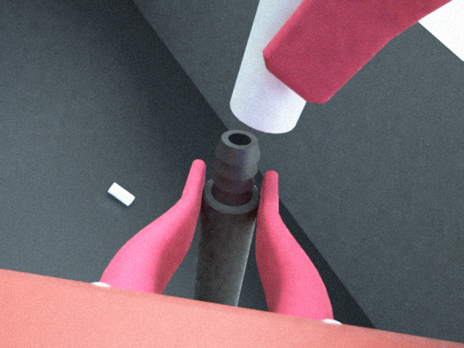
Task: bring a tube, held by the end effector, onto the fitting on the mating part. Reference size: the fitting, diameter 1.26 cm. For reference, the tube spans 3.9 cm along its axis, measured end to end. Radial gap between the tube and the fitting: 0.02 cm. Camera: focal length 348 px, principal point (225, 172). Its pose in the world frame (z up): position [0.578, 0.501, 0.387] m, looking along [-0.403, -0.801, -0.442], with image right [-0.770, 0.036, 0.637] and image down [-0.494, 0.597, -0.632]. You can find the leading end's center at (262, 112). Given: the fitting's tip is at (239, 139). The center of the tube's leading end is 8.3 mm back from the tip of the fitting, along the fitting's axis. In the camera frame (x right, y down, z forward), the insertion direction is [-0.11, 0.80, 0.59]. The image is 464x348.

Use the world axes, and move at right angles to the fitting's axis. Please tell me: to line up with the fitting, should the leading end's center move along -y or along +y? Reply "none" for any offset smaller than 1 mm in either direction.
none

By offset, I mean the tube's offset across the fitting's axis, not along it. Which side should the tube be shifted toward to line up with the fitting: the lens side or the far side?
the lens side

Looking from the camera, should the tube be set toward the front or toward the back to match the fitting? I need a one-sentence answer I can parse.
It should be set toward the front.

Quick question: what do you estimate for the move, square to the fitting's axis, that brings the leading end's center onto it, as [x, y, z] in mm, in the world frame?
[4.1, 0.0, -2.7]

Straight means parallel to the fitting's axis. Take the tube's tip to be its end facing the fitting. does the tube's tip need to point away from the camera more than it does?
no

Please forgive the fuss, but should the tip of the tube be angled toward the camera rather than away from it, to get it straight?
Yes

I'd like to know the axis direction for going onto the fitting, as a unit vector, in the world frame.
[-0.55, 0.00, -0.83]

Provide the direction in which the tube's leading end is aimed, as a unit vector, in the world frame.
[-0.43, -0.11, -0.89]

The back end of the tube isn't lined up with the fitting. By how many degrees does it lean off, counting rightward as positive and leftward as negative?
+9°

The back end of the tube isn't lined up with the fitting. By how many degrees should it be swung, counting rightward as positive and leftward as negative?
-9°

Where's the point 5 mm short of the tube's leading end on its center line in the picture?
(269, 95)

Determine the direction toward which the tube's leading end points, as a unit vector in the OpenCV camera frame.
[-0.24, 0.71, 0.66]

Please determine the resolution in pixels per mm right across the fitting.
3.7

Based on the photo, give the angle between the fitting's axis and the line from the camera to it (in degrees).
59

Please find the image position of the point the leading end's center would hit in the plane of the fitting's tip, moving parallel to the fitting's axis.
(257, 140)

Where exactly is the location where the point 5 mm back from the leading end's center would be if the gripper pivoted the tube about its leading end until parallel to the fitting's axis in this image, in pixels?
(266, 94)

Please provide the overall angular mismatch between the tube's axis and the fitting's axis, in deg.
10
